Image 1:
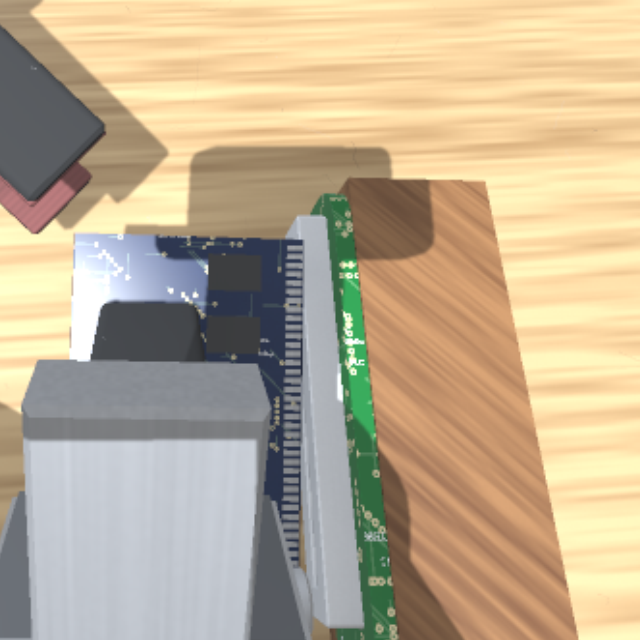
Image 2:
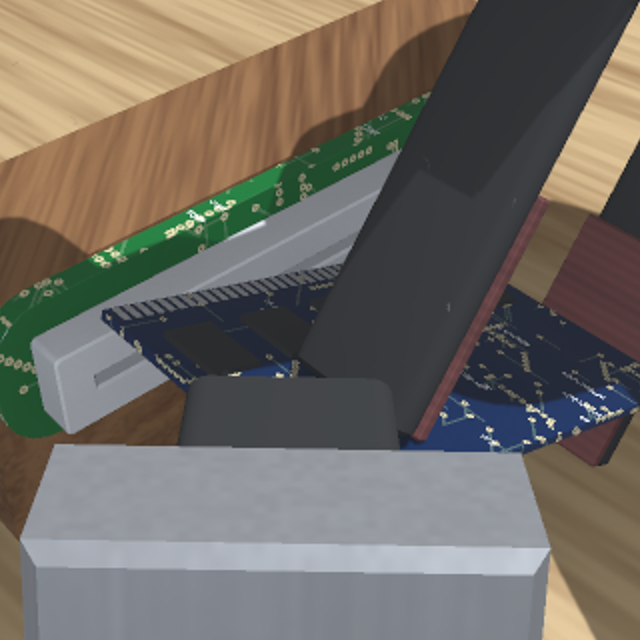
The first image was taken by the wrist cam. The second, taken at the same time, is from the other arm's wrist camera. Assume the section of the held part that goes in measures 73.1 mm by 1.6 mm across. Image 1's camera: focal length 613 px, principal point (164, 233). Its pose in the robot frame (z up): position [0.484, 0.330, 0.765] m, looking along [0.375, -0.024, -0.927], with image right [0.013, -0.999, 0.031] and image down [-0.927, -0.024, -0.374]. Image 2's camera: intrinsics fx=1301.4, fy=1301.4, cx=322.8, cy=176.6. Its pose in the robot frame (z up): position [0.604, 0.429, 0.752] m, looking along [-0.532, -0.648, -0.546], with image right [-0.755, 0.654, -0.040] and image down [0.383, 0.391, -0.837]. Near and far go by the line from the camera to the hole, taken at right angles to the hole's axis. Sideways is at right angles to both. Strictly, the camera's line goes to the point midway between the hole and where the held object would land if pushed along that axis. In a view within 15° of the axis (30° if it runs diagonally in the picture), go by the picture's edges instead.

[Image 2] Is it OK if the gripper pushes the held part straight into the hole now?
No. Roll the held part 18° counterclockwise, as seen from its back end. Then push it straight in.
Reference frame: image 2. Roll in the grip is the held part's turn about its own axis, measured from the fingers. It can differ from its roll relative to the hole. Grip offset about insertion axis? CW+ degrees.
-21°
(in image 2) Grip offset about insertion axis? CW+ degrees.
-21°
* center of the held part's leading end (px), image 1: (301, 400)
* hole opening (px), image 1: (302, 400)
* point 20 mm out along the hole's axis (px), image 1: (215, 399)
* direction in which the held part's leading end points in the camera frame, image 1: [1.00, 0.03, 0.02]
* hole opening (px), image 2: (288, 276)
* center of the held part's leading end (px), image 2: (290, 276)
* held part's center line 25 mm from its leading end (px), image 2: (395, 350)
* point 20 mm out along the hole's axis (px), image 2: (371, 333)
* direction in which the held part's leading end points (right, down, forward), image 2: [-0.65, -0.39, 0.65]
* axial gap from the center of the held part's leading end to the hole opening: 0.4 mm
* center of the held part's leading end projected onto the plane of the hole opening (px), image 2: (288, 275)
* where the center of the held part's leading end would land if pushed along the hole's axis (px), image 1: (302, 400)
